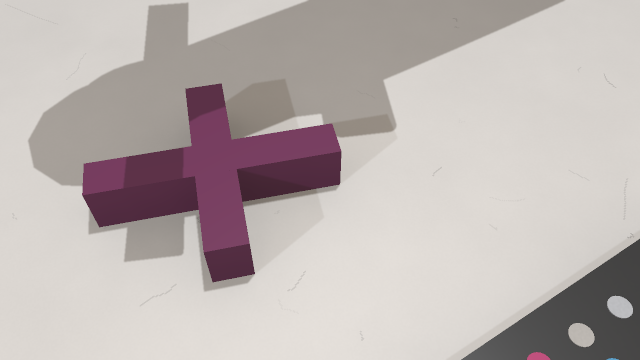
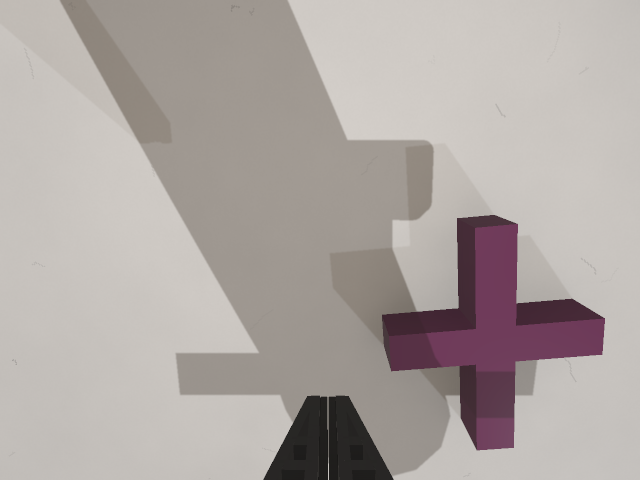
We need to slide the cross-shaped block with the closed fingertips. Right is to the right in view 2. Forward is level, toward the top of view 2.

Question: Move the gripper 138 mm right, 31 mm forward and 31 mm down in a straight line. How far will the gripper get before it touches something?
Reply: All the way
